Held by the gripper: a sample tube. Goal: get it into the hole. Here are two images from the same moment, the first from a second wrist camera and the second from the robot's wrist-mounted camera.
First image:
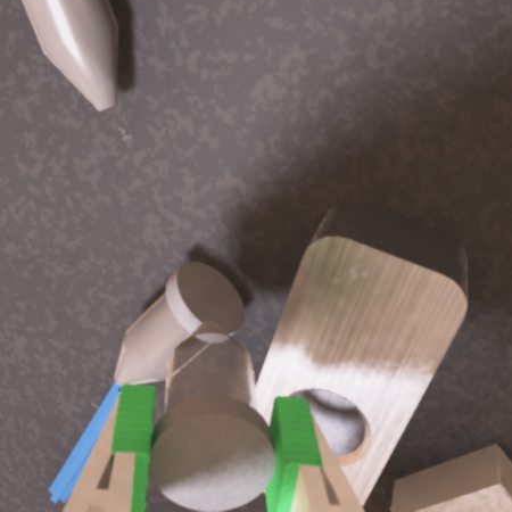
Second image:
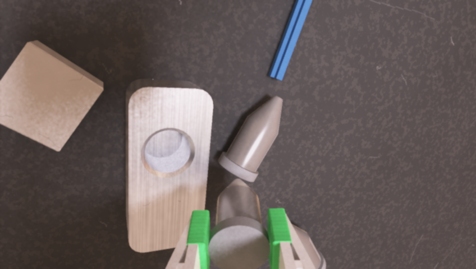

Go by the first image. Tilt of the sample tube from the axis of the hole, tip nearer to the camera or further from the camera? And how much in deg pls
8° further

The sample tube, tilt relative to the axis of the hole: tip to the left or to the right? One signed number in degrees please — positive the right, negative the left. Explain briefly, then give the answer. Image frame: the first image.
Tip at [209, 328]
30 mm back along its center line: [210, 404]
If it were straight, that would be at [159, 400]
The difference has a component of 47.8 px to the right
At about 4.68 px/mm, that's 47.8 / 4.68 = 10.2 mm
Its rear end leans asin(10.2 / 30) = 20° that way, so its tip points to the left
So: -20

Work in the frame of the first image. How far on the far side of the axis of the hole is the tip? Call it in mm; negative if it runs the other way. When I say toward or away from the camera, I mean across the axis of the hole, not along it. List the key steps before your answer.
The first image: tip at [209, 328], hole at [322, 428]
The second image: tip at [237, 182], hole at [168, 153]
Let g be the gap along the axis, d the offset away from the first image's camera, and s the offset to the right in the first image
s ≈ -36.9 mm
In the first image it looks -13.5 mm out along the axis: 0.66 g + 0.74 d + 0.12 s = -13.5
In the second image it looks 29.2 mm out along the axis: 0.41 g - 0.8 d - 0.45 s = 29.2
Solving: g = 2.5 mm, d = -14.5 mm
So: -14.5

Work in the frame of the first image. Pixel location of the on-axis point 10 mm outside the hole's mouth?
[314, 454]

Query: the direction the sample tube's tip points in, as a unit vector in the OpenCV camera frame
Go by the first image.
[-0.01, -0.40, 0.92]

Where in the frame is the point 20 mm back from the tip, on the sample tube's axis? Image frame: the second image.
[238, 206]

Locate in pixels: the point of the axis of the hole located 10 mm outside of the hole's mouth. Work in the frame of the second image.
[172, 161]

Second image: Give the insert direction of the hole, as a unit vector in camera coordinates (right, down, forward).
[-0.37, -0.31, 0.87]

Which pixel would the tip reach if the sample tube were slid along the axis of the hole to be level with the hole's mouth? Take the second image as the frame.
[235, 180]

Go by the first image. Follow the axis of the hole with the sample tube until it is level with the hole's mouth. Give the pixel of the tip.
[212, 323]
